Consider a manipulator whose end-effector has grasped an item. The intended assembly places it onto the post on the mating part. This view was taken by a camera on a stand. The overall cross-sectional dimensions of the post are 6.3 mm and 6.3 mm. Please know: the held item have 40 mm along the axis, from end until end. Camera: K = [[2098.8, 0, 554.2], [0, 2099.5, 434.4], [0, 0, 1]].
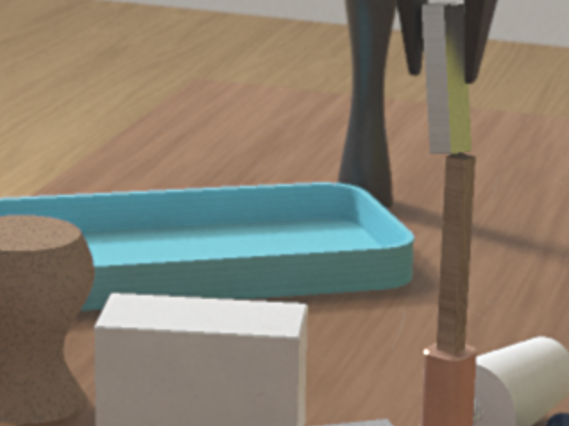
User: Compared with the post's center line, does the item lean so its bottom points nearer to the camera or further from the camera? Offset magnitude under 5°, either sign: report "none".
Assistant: nearer

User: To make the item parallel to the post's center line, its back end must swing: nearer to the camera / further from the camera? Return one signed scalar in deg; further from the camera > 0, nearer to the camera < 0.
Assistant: -7

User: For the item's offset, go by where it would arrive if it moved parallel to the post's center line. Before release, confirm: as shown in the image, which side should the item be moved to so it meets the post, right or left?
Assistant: Right
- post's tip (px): (460, 156)
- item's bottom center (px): (450, 151)
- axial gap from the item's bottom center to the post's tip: 1.1 mm
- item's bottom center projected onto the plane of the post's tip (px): (450, 155)
